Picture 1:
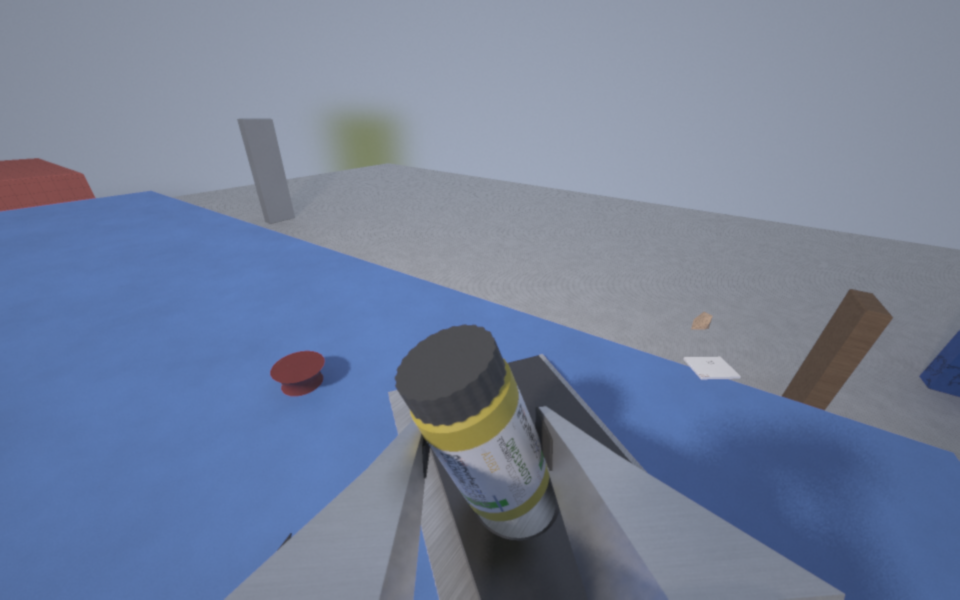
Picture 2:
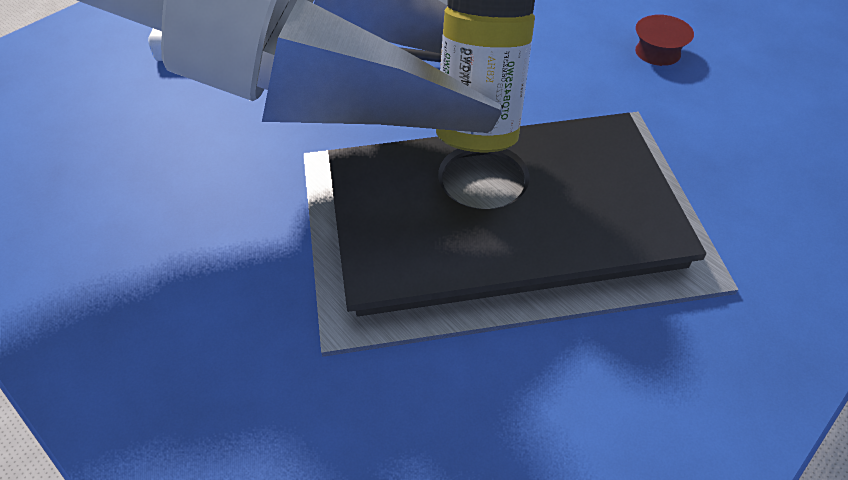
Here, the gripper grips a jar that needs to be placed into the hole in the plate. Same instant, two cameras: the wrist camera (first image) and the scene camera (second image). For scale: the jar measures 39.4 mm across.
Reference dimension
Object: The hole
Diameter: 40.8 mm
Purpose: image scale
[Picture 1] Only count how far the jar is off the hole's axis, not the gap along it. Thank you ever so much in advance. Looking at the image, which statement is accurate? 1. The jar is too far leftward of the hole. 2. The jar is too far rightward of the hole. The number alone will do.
1
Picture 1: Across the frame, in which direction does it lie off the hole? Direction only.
left
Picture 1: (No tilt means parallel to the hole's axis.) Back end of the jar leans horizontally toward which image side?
Left
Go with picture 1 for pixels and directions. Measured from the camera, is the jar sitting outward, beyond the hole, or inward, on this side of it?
Inward
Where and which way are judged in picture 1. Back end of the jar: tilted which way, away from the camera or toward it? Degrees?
Toward the camera, 5°
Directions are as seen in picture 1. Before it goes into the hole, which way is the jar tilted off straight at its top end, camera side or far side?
Camera side
